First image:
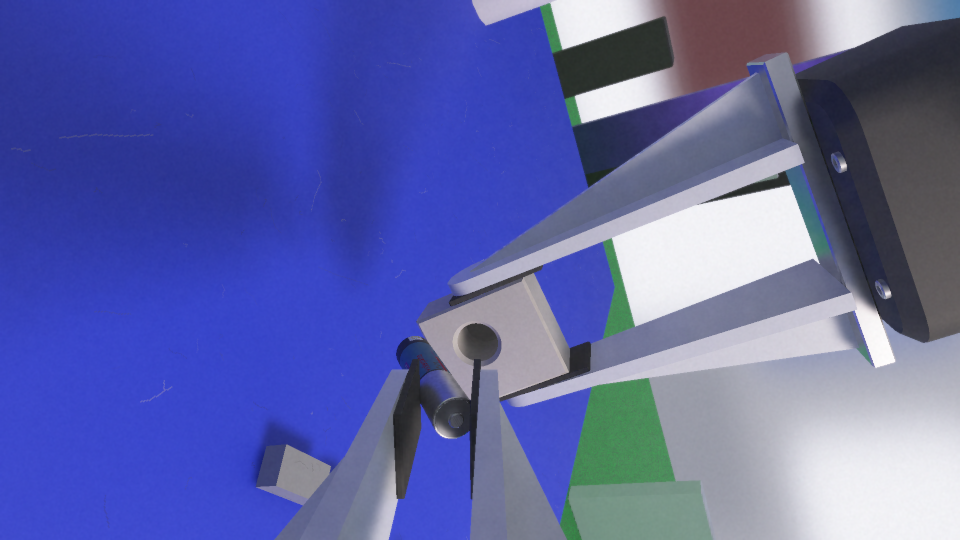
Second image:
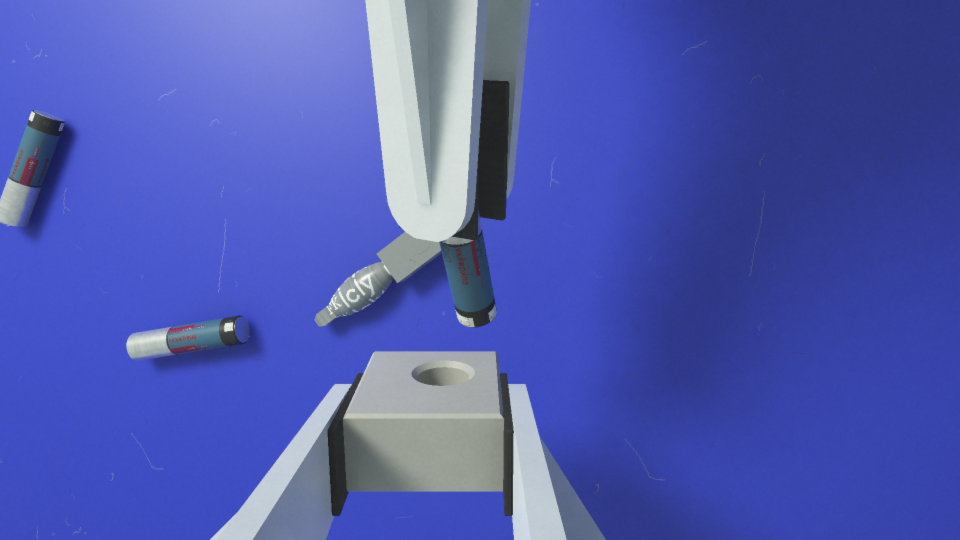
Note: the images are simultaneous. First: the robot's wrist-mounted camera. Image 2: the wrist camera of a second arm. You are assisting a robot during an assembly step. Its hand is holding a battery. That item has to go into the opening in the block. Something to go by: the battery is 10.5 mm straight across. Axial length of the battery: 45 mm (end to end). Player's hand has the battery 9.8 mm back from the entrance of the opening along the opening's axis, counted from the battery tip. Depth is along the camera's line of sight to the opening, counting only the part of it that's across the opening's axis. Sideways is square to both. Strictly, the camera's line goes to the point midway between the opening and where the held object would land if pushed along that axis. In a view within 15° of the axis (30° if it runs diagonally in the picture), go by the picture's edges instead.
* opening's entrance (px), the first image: [477, 344]
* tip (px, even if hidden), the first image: [413, 352]
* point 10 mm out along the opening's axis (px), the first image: [471, 358]
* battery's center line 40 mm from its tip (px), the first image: [450, 411]
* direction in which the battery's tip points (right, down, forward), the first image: [-0.32, -0.22, 0.92]
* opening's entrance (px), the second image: [443, 372]
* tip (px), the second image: [477, 314]
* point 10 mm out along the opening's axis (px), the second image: [442, 333]
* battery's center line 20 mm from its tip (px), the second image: [464, 254]
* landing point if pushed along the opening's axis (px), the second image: [477, 349]
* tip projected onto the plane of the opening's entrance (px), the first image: [421, 338]
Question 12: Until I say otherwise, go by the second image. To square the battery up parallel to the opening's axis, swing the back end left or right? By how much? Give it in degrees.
right, 9 deg
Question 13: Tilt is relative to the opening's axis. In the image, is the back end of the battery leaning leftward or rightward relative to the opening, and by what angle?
Leftward, 9°
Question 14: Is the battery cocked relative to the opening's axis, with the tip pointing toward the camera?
no
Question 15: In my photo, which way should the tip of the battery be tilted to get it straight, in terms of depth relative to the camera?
Toward the camera
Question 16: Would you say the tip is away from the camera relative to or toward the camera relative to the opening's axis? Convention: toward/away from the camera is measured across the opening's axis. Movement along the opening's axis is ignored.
away
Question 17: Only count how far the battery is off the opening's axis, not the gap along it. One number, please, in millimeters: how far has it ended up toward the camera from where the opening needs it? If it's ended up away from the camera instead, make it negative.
-15 mm
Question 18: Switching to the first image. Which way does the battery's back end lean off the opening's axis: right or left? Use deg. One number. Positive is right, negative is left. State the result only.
23
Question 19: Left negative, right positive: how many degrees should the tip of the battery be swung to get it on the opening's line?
23°
